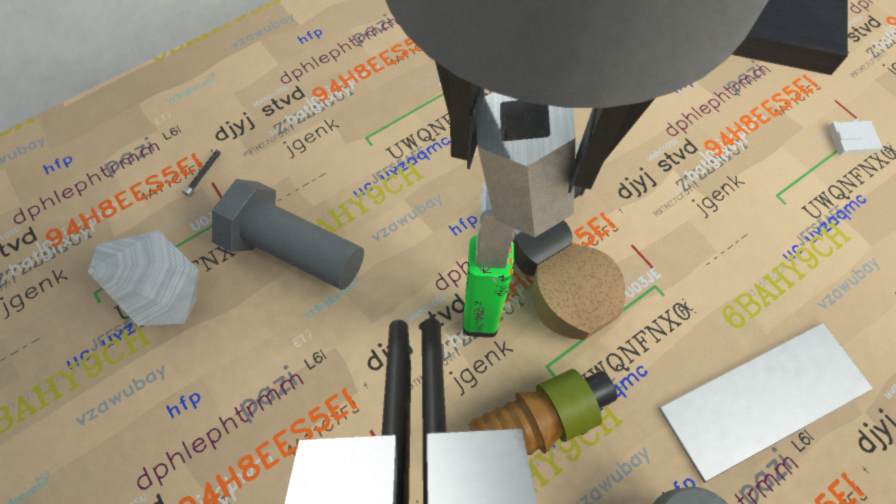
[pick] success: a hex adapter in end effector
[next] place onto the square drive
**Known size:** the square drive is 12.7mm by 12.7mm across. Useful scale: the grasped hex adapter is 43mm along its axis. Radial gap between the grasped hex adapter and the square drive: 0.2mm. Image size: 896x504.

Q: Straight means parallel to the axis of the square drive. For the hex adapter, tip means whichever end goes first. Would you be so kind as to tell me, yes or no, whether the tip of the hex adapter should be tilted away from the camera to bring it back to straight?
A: No

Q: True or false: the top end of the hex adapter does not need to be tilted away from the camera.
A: False

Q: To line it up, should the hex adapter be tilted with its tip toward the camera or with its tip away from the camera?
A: Tilt it 2° with its tip toward the camera.

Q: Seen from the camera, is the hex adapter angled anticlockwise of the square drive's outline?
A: Yes

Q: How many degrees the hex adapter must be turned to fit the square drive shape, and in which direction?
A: 3° clockwise

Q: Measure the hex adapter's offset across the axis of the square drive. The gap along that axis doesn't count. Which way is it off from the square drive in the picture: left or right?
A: Right

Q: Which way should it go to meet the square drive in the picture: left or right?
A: Left

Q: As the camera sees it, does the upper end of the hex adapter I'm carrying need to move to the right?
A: Yes

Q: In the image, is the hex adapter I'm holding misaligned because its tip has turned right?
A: Yes

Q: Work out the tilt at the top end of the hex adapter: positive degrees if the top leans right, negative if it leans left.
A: -10°
